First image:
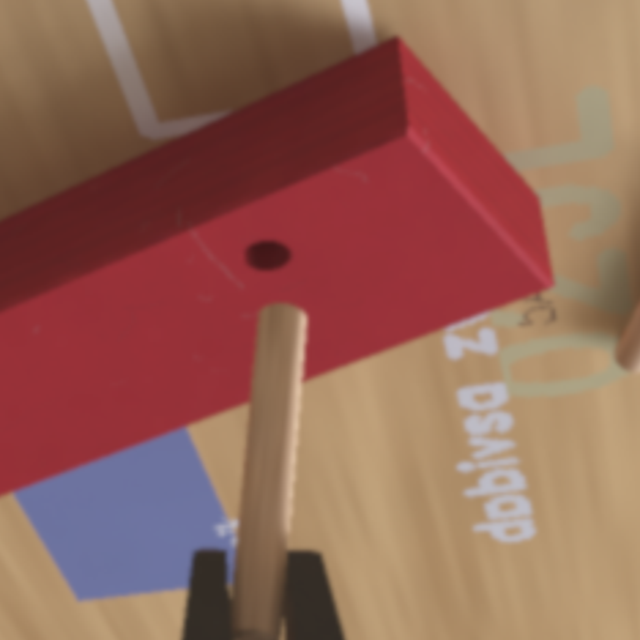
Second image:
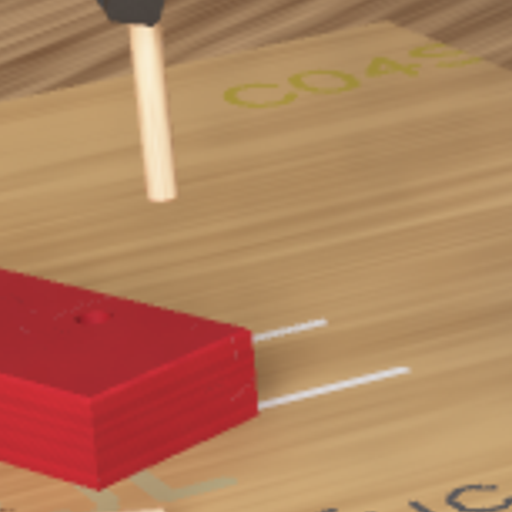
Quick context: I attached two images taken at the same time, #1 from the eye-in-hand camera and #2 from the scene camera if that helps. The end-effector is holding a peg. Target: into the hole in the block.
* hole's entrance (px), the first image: [267, 255]
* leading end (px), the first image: [282, 314]
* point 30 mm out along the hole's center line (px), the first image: [280, 530]
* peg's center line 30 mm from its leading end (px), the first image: [254, 627]
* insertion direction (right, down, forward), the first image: [0.01, -0.76, 0.65]
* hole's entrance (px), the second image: [93, 318]
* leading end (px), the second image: [163, 199]
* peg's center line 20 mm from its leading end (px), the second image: [147, 45]
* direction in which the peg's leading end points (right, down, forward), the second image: [0.11, 0.98, 0.15]
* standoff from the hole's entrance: 14.6 mm
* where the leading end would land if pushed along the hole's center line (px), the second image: [172, 307]
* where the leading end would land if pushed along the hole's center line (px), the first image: [275, 186]
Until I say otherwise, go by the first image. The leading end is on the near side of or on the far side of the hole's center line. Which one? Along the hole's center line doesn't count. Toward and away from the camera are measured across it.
near side
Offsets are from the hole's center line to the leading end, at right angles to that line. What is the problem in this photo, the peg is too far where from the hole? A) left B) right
B
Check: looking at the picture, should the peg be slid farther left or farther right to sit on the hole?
Farther left
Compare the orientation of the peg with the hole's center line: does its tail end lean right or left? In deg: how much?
left, 7 deg
